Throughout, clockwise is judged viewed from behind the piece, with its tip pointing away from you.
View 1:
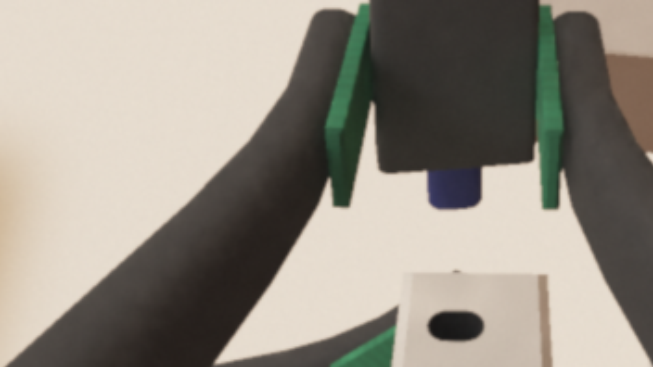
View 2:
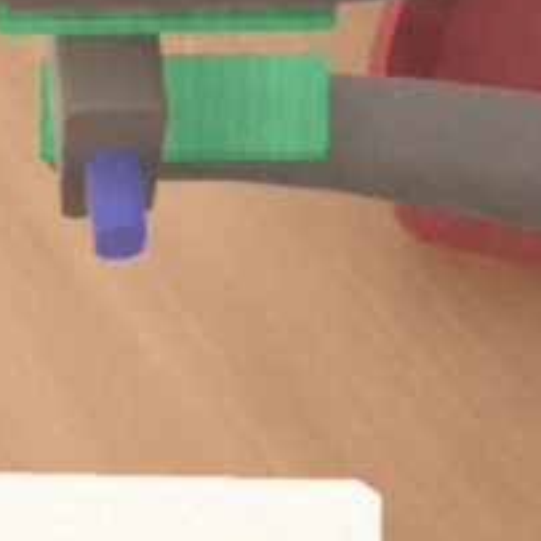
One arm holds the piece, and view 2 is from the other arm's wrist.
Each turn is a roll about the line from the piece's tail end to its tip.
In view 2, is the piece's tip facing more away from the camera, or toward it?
toward
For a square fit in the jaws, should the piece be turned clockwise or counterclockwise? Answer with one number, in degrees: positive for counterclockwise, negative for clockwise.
-10
